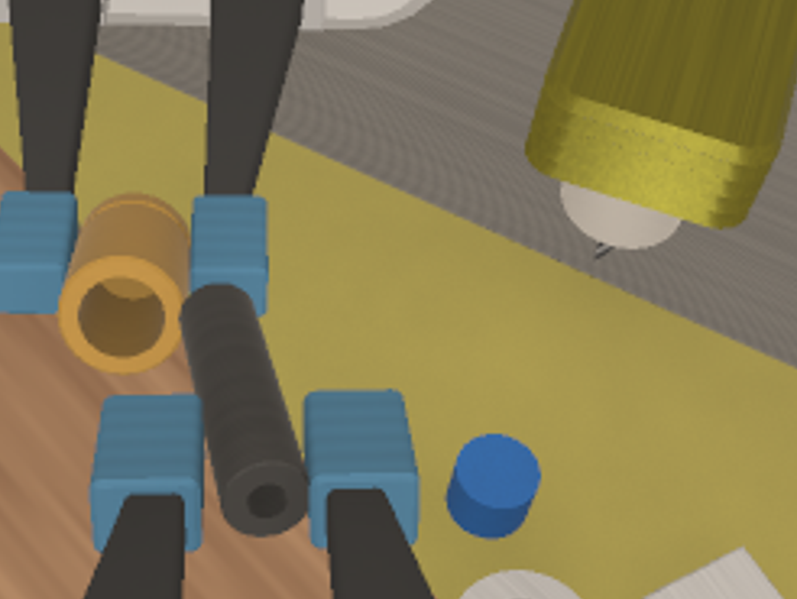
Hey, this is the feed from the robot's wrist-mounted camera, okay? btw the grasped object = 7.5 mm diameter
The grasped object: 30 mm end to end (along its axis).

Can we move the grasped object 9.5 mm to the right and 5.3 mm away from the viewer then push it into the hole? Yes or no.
No. That move goes the wrong way. Swing the grasped object's tail end 9.3 degrees to the left and 7.1 degrees toward the viewer, pivoting on its tip. Shift the grasped object 9.5 mm to the left and 5.3 mm away from the viewer. Then push it straight in.
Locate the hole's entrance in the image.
(121,317)
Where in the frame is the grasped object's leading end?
(217,316)
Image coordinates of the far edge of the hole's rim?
(117,357)
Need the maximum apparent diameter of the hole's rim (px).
87 px
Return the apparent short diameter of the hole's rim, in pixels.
80 px
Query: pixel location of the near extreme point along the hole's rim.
(126,277)
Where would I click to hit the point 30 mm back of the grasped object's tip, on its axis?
(267,499)
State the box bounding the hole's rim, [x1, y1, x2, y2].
[78, 277, 164, 357]
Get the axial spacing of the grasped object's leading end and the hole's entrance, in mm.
10.0 mm
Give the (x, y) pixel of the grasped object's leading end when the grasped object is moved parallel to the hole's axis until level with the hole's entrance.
(218,281)
